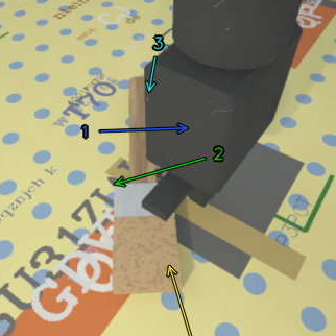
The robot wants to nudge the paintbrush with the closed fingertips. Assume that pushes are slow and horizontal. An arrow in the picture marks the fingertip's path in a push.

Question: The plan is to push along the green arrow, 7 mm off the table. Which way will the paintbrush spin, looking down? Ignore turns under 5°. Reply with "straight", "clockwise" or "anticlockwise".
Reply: anticlockwise
